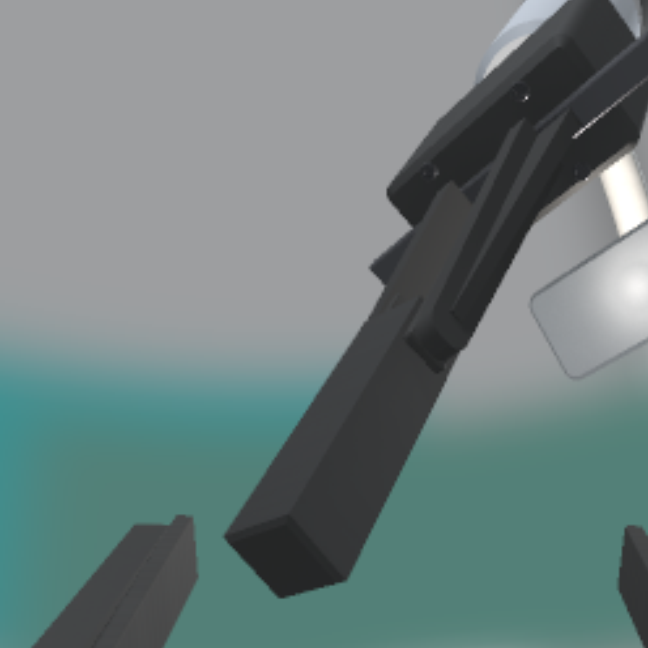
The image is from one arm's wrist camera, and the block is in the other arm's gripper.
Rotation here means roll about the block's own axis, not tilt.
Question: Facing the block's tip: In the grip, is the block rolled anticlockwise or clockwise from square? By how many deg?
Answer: clockwise, 9.9°
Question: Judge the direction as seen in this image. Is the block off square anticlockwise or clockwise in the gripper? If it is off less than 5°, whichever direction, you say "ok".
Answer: clockwise
